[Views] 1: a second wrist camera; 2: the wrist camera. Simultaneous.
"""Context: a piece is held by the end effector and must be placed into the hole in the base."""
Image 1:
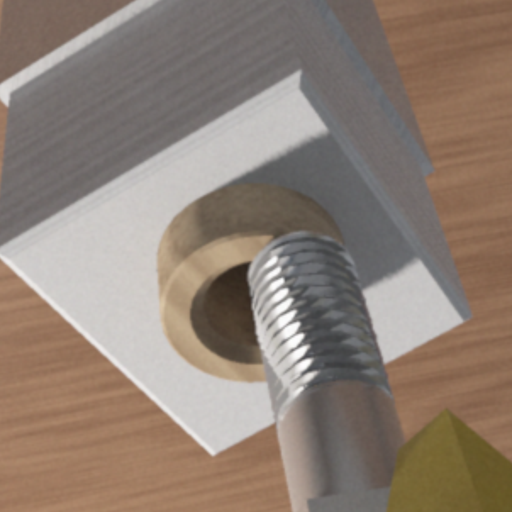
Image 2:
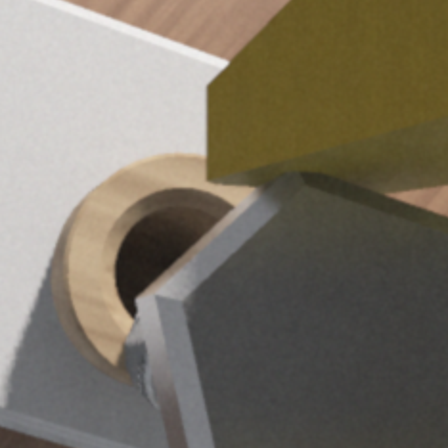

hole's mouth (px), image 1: (260, 313)
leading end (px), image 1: (301, 272)
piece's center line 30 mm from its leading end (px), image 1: (350, 476)
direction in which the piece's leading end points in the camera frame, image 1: [-0.24, -0.69, 0.68]
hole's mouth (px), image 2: (184, 272)
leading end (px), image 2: (188, 352)
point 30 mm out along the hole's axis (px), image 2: (277, 247)
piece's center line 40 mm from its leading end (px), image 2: (303, 352)
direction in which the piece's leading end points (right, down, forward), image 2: [-0.17, 0.00, 0.99]
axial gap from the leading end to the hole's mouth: 0.4 mm
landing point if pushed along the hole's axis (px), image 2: (187, 352)
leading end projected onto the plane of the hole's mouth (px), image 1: (300, 269)

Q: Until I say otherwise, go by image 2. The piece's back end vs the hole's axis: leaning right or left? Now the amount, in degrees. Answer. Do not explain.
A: left, 2 deg

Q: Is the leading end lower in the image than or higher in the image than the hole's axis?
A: lower

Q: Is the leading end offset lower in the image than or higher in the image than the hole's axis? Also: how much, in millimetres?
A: lower, 7.3 mm

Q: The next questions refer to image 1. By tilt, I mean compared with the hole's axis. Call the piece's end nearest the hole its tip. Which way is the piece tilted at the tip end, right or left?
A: Left
